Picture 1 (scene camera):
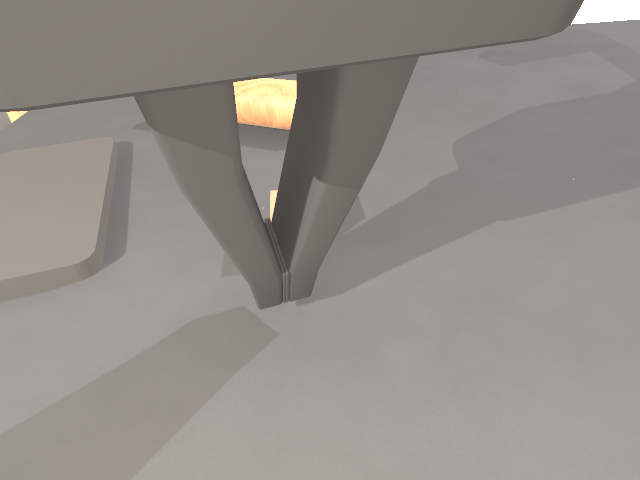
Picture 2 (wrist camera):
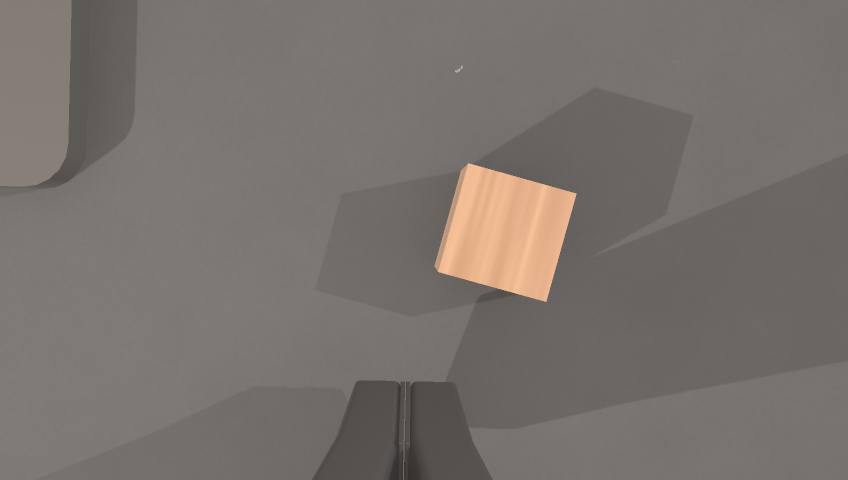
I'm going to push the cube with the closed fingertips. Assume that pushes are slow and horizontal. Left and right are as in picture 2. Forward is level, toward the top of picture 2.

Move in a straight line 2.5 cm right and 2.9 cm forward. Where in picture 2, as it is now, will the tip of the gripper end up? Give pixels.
(532, 284)

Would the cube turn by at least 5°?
Yes.
